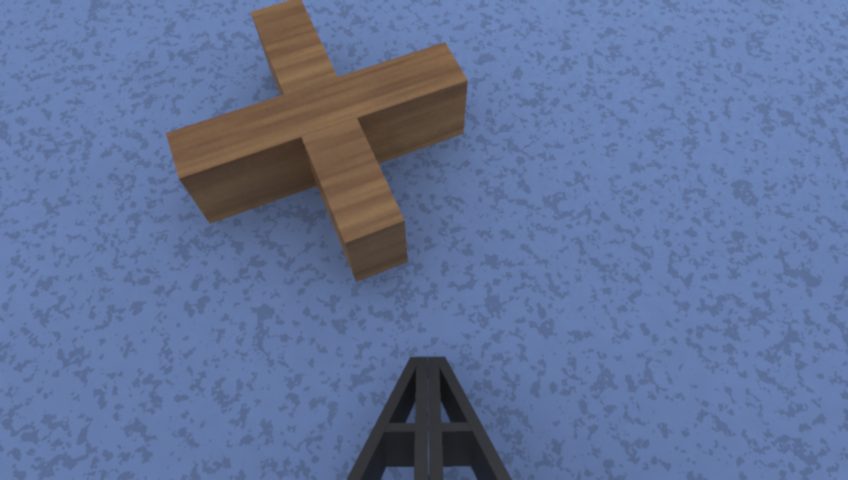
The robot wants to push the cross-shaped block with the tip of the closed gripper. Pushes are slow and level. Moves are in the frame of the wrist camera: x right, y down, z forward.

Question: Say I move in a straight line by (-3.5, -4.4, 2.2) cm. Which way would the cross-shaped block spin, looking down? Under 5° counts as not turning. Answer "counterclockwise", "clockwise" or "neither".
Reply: clockwise
